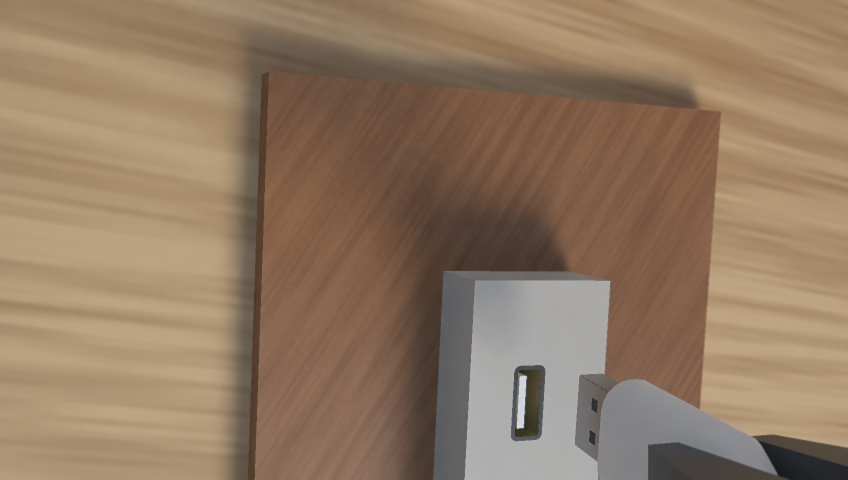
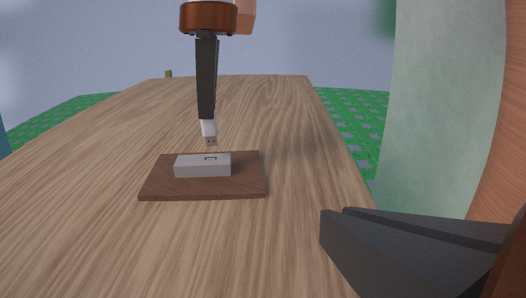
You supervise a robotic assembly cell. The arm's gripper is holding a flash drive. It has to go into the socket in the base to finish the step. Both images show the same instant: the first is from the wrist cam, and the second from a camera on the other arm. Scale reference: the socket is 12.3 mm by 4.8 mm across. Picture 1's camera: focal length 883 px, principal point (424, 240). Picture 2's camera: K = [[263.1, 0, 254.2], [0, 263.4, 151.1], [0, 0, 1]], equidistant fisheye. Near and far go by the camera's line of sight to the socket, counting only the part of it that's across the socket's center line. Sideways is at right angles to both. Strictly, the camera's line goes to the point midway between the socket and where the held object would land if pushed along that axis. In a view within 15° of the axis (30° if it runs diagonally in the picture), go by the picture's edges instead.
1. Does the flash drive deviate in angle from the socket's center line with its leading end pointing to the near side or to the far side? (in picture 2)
near side

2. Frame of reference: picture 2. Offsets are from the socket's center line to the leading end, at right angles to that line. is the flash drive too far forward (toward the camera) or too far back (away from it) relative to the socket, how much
too far forward, 2.5 mm

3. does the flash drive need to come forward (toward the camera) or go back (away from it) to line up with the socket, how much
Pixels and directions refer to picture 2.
back, 2.5 mm

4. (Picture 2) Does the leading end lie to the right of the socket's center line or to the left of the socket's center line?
right

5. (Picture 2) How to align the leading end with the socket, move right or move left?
left

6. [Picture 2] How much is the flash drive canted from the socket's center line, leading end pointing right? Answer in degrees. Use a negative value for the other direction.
3

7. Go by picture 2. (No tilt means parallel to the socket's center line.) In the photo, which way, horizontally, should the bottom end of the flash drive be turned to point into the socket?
Left
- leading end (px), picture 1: (588, 409)
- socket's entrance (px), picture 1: (528, 403)
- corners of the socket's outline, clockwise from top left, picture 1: (518, 370), (541, 369), (537, 435), (514, 437)
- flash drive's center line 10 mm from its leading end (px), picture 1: (620, 429)
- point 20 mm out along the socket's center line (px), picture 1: (587, 434)
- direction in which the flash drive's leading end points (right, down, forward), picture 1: [-0.31, -0.14, 0.94]
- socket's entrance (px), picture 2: (210, 158)
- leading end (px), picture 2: (212, 145)
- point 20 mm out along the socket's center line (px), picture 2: (209, 142)
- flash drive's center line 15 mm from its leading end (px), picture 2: (210, 132)
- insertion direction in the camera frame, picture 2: [0.02, 0.90, 0.44]
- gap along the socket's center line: 16.7 mm
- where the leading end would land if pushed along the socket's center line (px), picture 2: (213, 159)
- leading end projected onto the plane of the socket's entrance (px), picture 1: (539, 385)
